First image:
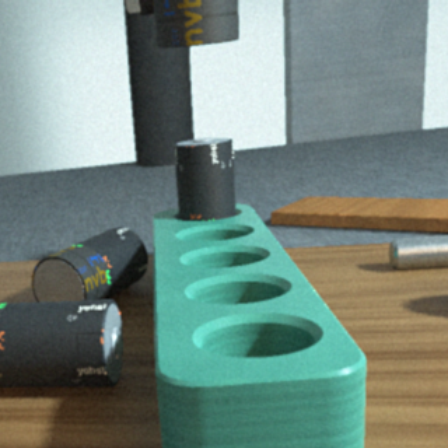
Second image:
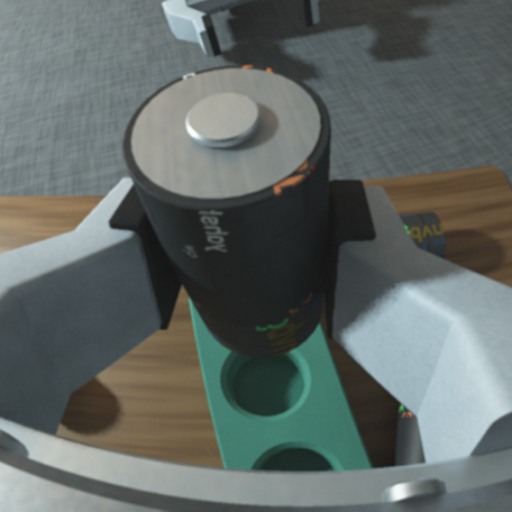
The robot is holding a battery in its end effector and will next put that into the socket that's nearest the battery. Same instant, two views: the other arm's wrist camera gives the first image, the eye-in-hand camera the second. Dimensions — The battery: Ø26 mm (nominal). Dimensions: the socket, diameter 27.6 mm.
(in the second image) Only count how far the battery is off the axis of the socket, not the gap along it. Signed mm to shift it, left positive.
4.3 mm
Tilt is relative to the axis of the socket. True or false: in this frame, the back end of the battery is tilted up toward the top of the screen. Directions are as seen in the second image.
True
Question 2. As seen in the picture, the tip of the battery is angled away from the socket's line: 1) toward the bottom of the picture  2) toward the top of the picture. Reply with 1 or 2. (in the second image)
1
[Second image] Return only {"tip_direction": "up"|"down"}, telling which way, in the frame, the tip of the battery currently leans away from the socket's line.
{"tip_direction": "down"}
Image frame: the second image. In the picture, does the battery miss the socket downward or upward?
It misses upward in the picture.
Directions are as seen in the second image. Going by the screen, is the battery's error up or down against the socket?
The error is up on the screen.
